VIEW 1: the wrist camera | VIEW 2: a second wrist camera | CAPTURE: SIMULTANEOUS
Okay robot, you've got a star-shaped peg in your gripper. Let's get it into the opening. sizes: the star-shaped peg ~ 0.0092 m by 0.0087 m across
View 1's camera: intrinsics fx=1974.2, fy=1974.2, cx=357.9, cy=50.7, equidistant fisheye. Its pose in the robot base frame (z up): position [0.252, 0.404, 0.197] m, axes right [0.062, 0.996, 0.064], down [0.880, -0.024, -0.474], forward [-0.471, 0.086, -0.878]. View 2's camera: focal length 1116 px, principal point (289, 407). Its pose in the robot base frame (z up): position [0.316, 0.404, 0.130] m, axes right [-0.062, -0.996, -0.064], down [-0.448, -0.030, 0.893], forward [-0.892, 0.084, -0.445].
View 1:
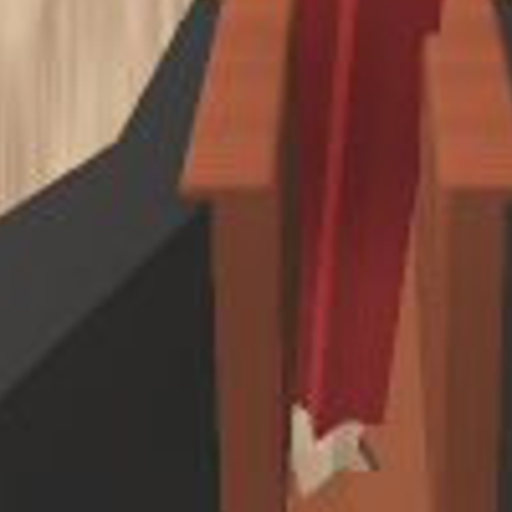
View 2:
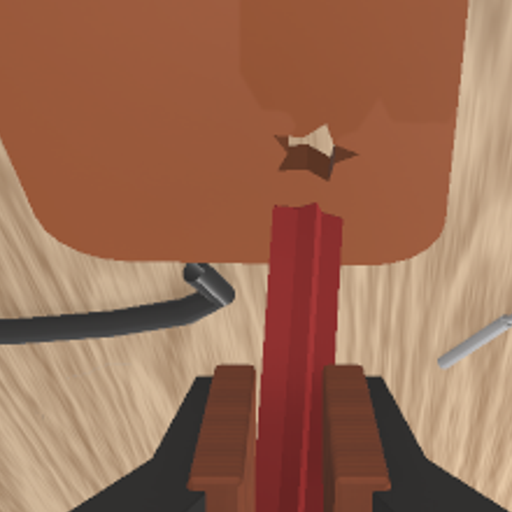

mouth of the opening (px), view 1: (321, 433)
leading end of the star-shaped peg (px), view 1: (333, 395)
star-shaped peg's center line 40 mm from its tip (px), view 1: (366, 70)
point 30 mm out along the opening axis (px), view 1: (341, 308)
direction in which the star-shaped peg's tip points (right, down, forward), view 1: [-0.06, 0.66, 0.75]
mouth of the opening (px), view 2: (313, 153)
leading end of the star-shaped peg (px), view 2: (304, 215)
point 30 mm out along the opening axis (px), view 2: (299, 356)
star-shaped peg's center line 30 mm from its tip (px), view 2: (289, 449)
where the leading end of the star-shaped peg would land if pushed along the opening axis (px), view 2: (309, 154)
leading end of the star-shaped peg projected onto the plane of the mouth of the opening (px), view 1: (327, 431)
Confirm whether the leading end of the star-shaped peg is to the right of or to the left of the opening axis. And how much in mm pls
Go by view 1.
0 mm
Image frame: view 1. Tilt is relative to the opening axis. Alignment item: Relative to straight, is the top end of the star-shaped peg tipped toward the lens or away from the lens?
The top end is tipped 13° away from the lens.
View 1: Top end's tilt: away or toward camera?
away
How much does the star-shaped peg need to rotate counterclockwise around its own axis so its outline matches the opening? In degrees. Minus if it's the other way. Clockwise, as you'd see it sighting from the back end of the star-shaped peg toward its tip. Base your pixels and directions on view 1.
4
